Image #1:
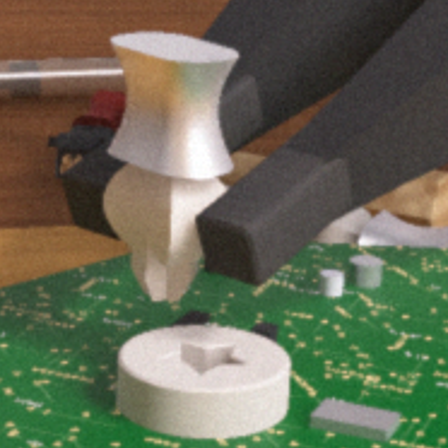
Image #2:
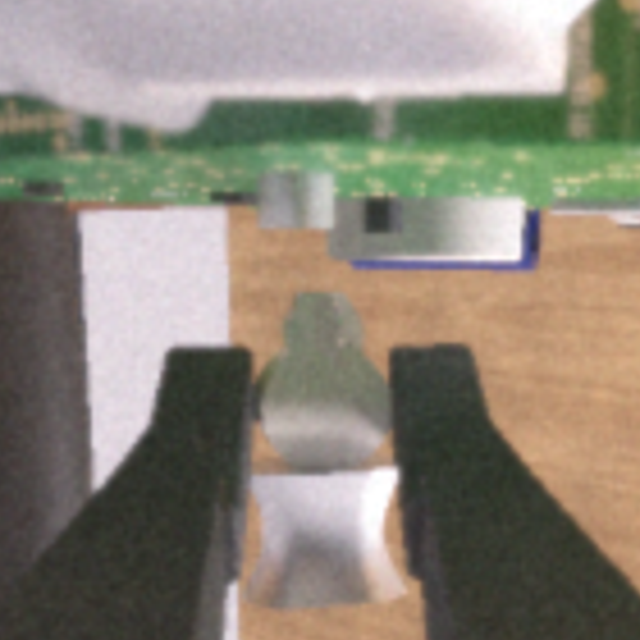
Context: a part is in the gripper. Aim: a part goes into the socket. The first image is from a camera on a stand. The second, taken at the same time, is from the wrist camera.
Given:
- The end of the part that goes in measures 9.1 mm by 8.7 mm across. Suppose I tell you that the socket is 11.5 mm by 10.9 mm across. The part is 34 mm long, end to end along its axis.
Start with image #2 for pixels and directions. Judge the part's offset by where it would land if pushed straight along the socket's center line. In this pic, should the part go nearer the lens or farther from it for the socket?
Farther
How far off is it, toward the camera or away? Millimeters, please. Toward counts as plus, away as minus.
+5.9 mm
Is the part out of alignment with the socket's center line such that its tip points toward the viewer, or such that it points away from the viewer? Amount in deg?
0°
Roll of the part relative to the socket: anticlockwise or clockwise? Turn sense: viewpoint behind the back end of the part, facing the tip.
clockwise
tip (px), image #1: x=164, y=295
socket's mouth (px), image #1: x=204, y=355
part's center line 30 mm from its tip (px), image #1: x=173, y=79
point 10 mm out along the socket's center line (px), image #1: x=207, y=283
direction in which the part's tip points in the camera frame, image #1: [-0.05, 0.95, 0.32]
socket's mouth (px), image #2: x=424, y=259
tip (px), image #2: x=319, y=293
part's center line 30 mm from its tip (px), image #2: x=323, y=556
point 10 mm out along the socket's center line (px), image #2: x=424, y=345
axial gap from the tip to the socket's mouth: 3.6 mm
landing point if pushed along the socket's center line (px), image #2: x=319, y=259
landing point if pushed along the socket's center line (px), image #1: x=164, y=320
